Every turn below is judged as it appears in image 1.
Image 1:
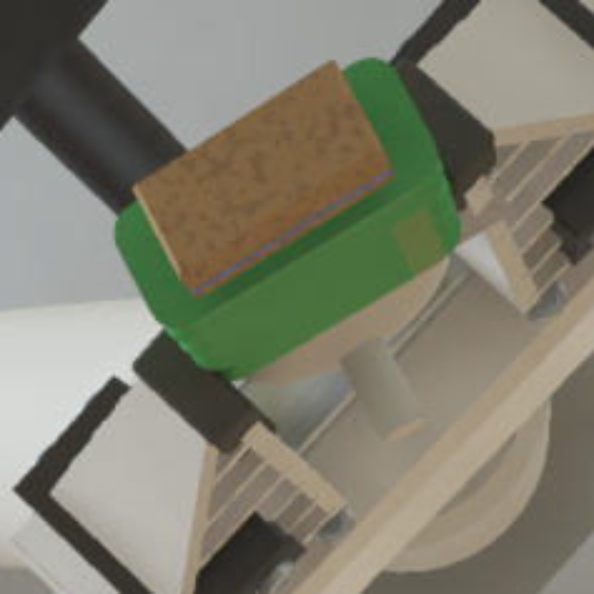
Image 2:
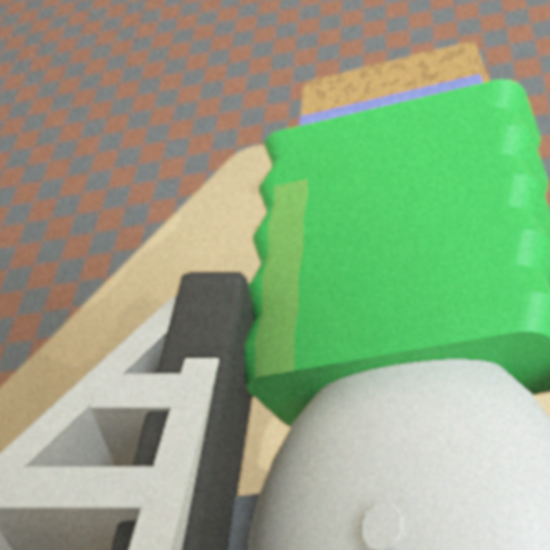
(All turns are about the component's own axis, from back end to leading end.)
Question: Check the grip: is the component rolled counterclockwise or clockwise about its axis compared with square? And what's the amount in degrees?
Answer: clockwise, 18 deg
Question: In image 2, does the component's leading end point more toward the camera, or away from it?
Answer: away
